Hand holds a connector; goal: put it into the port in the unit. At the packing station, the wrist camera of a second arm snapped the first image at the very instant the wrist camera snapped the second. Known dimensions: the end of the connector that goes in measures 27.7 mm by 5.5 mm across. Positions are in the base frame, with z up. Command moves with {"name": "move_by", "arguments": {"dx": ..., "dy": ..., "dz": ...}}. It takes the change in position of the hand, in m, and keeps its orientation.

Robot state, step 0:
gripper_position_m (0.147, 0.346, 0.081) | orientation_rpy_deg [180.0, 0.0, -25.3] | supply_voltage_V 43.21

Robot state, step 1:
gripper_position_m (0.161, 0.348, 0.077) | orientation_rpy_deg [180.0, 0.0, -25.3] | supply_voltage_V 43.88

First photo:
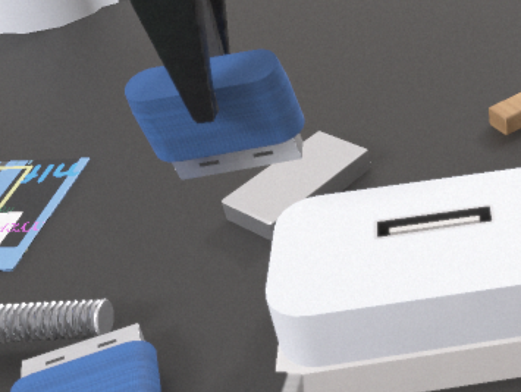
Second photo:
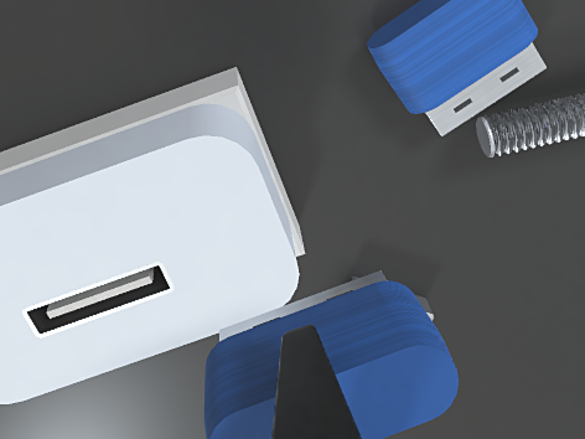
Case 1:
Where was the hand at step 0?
(0.147, 0.346, 0.081)

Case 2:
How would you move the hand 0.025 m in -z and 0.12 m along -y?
{"name": "move_by", "arguments": {"dx": 0.000, "dy": -0.120, "dz": -0.025}}
